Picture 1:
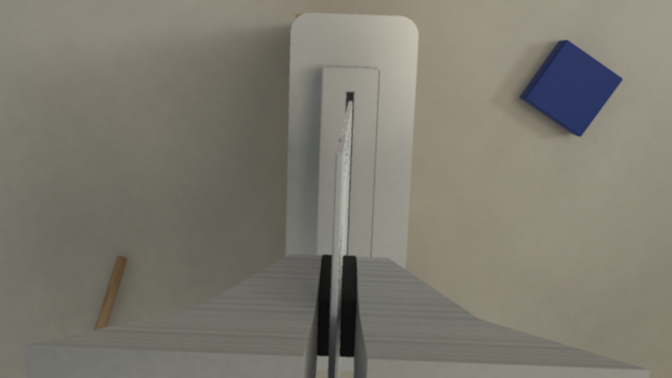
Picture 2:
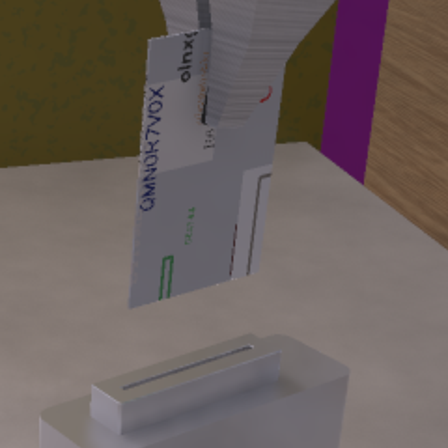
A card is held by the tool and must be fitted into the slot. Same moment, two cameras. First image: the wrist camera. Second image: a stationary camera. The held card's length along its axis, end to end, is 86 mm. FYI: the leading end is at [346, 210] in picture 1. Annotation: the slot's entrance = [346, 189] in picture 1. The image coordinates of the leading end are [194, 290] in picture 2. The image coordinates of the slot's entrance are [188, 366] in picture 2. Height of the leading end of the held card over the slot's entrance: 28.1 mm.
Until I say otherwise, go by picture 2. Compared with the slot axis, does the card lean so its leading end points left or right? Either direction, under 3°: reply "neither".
neither
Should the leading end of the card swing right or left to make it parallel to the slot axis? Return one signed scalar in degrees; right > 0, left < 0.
1
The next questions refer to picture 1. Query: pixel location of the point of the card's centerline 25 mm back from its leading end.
[343, 236]
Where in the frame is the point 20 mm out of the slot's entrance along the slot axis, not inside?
[346, 203]
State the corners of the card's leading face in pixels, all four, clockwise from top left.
[348, 106], [352, 106], [344, 308], [340, 308]
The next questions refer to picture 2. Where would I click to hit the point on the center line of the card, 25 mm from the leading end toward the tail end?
[202, 218]
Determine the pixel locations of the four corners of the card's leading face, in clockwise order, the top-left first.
[130, 307], [253, 272], [255, 273], [132, 308]
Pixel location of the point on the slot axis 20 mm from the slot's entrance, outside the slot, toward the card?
[192, 312]
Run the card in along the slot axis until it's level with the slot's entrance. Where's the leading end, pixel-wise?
[188, 366]
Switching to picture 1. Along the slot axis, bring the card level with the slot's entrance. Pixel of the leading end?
[346, 189]
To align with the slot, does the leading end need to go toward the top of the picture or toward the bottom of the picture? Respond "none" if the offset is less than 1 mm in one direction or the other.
none
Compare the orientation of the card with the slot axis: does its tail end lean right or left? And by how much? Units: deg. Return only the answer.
1° left
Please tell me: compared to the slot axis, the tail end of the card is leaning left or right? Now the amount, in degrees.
1° left
